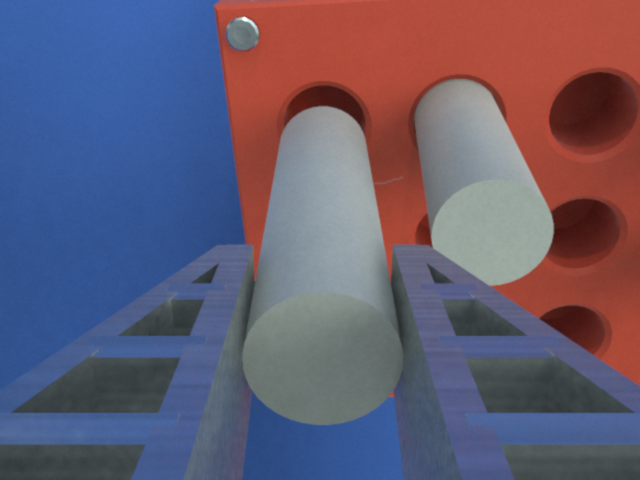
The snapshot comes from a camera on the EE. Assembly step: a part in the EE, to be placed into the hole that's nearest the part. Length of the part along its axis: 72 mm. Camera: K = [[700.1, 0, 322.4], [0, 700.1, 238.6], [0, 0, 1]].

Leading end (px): (322, 149)
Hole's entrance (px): (324, 128)
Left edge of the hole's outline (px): (283, 119)
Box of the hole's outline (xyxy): [282, 87, 365, 166]
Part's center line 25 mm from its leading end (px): (322, 196)
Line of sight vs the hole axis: 19°
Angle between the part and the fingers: 0°
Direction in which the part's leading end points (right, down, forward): [0.00, -0.44, 0.90]
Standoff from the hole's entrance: 10.2 mm
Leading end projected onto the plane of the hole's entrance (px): (326, 132)
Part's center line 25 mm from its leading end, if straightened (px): (312, 201)

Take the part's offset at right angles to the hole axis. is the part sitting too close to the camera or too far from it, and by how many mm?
too far from the camera, 0.8 mm

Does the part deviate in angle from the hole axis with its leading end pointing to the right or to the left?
Left

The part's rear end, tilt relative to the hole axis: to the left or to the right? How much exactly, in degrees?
3° right

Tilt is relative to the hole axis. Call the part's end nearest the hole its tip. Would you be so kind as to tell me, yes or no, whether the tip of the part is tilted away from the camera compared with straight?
Yes
